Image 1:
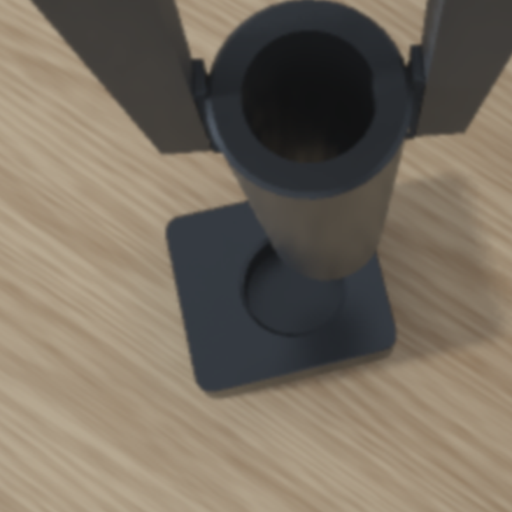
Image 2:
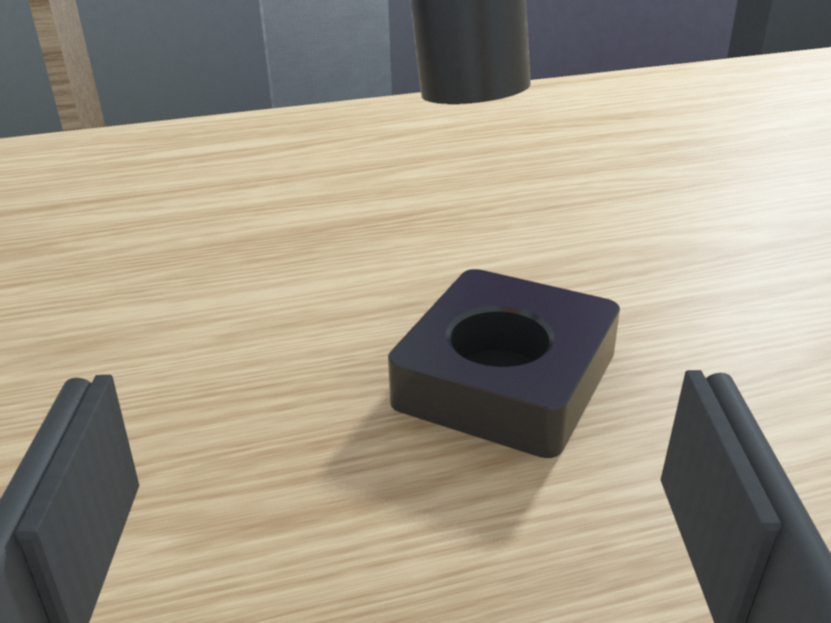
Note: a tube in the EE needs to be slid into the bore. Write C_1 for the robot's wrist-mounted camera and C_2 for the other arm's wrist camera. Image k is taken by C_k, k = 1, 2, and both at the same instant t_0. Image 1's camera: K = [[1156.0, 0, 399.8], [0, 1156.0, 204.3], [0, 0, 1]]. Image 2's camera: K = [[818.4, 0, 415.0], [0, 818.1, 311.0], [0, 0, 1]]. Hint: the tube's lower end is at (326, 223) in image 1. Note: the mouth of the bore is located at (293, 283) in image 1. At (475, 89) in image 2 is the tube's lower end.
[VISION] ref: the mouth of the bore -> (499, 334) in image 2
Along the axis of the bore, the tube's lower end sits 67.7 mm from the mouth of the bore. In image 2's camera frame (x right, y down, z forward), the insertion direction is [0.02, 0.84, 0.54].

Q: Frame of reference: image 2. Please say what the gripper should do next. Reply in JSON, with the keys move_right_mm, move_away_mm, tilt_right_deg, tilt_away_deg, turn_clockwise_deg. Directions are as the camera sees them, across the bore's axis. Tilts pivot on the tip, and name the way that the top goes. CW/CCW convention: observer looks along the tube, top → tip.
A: {"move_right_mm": 7.4, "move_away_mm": 6.4, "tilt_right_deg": 6, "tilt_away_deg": -5, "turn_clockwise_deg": 0}
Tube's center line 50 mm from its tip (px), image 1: (320, 182)
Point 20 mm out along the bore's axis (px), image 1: (290, 265)
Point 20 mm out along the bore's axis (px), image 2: (502, 269)
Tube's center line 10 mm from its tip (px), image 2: (471, 41)
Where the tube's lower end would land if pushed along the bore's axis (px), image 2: (471, 347)
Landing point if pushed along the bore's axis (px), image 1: (329, 291)
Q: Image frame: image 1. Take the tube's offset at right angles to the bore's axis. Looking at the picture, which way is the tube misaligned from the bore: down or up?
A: Down
